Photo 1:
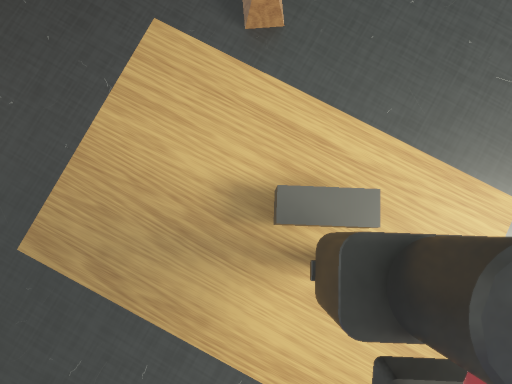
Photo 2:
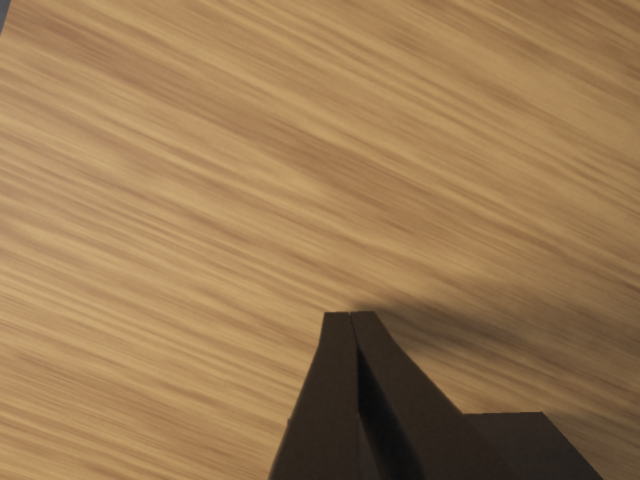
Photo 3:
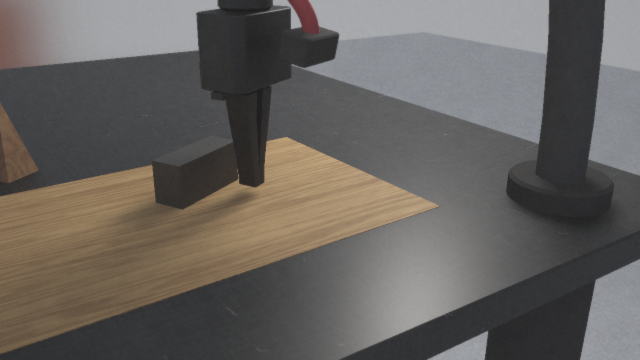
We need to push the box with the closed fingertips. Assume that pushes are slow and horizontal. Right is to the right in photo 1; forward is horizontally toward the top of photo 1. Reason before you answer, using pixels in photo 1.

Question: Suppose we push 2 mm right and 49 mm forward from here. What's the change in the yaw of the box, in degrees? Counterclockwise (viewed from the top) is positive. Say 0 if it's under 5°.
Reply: Center of mass: (323, 207)
Path: (345, 261) to (346, 203)
Looking along the push, its line passes 22 mm right of the center of mass.
Pushing on the right turns it counterclockwise.
Answer: 35
